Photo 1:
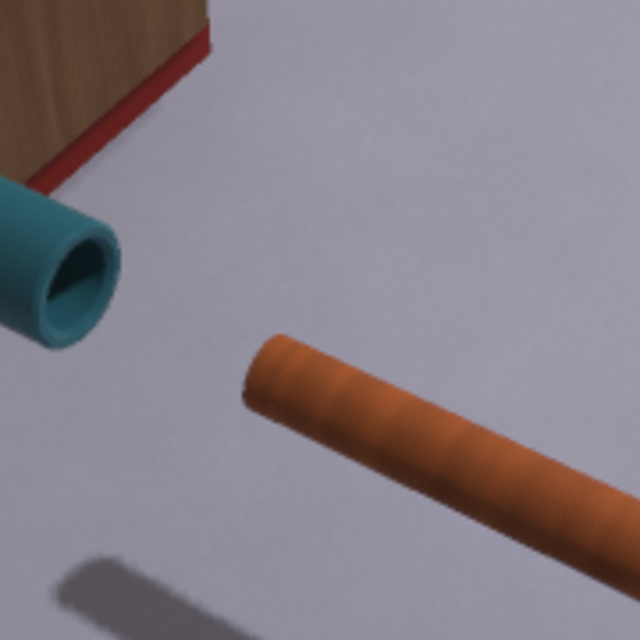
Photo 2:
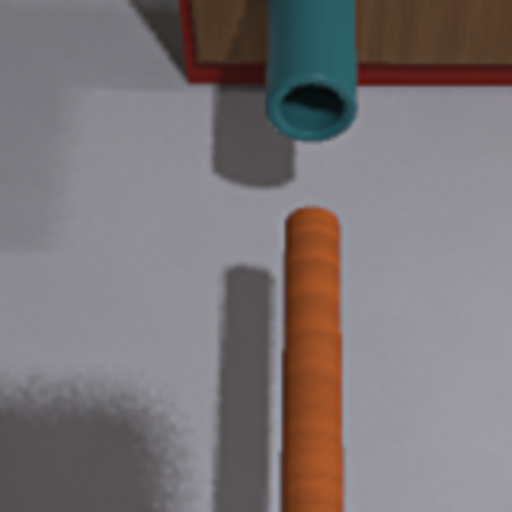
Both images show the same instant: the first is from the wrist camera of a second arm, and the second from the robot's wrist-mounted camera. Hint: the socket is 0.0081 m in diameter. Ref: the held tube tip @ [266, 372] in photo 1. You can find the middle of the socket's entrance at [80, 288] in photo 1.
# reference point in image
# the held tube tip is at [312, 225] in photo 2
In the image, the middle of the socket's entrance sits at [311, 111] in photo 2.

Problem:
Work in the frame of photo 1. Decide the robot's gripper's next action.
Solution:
It's lined up and straight, so push it straight in.
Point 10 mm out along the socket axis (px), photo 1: [174, 333]
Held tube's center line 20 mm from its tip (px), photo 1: [487, 477]
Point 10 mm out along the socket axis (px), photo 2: [311, 170]
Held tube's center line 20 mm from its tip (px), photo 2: [312, 365]
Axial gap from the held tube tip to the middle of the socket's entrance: 19.2 mm
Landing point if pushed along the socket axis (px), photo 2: [311, 108]
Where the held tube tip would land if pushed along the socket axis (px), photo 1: [80, 283]
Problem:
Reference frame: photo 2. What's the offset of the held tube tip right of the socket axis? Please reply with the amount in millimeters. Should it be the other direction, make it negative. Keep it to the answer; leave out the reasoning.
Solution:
0.0
